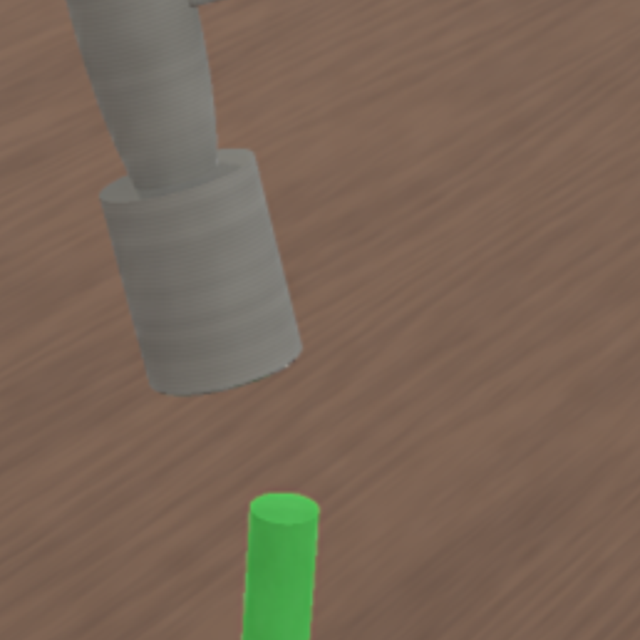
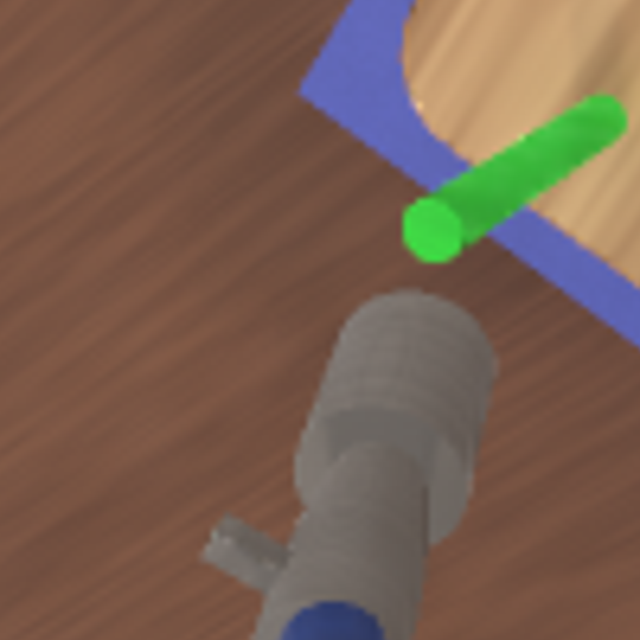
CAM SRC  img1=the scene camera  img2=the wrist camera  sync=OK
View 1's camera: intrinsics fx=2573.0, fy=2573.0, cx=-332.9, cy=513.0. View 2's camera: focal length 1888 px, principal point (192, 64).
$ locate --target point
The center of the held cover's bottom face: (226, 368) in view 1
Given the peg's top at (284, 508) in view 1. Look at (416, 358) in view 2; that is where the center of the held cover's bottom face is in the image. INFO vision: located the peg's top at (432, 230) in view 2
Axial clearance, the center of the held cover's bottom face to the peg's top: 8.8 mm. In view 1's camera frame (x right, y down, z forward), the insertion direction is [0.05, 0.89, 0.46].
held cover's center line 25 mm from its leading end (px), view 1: (145, 58)
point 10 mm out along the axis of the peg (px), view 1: (292, 389)
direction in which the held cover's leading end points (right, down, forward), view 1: [0.30, 0.91, 0.28]
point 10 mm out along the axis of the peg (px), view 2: (382, 263)
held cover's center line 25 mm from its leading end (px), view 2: (355, 565)
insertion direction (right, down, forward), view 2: [0.48, -0.16, 0.86]
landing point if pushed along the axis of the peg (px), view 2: (457, 325)
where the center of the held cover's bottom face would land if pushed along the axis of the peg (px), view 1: (220, 470)
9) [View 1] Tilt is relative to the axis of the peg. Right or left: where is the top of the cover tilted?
left
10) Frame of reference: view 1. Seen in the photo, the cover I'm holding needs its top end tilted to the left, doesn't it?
No
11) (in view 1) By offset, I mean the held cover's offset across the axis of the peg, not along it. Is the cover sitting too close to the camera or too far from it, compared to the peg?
Too far
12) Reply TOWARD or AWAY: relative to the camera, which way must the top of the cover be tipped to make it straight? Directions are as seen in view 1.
TOWARD
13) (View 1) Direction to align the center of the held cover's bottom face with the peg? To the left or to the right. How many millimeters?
right, 5.0 mm
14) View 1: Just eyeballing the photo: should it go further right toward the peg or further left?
It should go further right.
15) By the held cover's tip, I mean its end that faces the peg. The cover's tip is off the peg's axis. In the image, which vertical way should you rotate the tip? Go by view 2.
Down
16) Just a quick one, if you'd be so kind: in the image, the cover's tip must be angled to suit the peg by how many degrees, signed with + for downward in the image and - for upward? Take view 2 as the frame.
+12°
